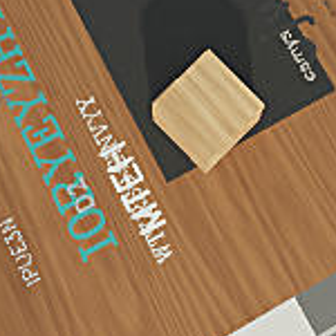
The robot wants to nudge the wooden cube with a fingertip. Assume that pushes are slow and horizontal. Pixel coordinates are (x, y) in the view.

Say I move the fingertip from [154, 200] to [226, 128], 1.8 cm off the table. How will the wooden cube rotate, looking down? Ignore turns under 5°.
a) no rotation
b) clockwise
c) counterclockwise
c
